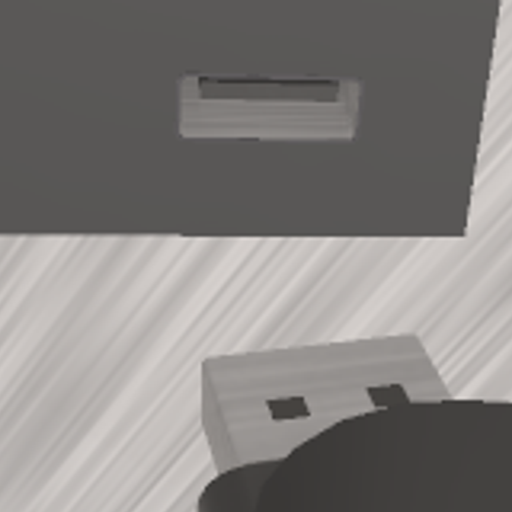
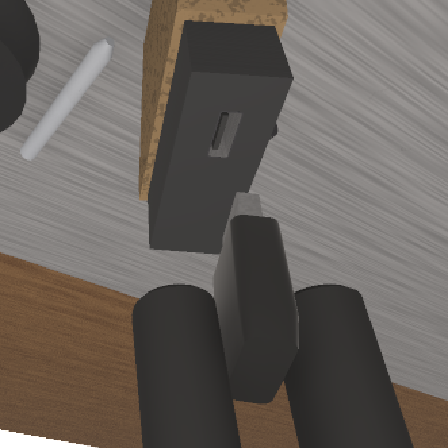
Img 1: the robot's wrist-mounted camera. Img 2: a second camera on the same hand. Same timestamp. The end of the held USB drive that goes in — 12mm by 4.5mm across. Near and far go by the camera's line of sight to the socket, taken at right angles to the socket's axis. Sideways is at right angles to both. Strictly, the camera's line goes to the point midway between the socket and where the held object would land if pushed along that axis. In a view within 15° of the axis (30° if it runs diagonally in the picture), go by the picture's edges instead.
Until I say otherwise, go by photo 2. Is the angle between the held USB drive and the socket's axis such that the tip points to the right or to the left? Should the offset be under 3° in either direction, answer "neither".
neither
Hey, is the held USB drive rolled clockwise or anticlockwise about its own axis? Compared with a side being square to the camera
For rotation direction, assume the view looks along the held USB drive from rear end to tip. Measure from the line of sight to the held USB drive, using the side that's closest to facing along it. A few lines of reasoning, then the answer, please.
Across its tip, its midline runs from (228, 216) to (251, 218)
Square to the camera, that would run from (228, 219) to (251, 215)
So it's rolled about 20° clockwise
=> clockwise
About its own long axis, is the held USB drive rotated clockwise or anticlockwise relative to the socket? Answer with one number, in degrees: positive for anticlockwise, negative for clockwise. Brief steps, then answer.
Across its tip, its midline runs from (228, 216) to (251, 218)
Matched to the socket, that would run from (228, 215) to (251, 218)
So it's rolled about 1° anticlockwise
=> +1
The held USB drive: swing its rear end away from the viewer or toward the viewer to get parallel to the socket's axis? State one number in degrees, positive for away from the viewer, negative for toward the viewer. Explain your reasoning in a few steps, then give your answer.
Tip at (239, 217)
30 mm back along its center line: (252, 315)
If it were straight, that would be at (261, 334)
The difference has a component of 17.7 px toward the viewer
At about 3.42 px/mm, that's 17.7 / 3.42 = 5.2 mm
Its rear end leans asin(5.2 / 30) = 10° that way, so its tip points away from the viewer
=> +10
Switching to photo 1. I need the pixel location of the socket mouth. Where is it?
(270, 109)
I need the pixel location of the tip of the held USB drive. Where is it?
(309, 377)
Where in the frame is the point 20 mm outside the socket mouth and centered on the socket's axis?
(294, 278)
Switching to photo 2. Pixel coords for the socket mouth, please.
(224, 135)
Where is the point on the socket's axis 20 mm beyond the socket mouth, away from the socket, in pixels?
(234, 188)
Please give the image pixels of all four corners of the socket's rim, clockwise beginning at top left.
(221, 111), (242, 113), (227, 157), (208, 155)
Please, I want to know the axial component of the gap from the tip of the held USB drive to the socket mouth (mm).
29.2 mm
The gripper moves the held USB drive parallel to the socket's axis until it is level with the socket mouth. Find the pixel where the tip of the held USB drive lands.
(224, 135)
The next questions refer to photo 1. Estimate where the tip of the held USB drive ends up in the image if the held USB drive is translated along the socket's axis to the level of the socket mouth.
(270, 109)
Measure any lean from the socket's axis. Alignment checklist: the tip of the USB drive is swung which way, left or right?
left
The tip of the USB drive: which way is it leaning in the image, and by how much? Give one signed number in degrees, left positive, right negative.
9°
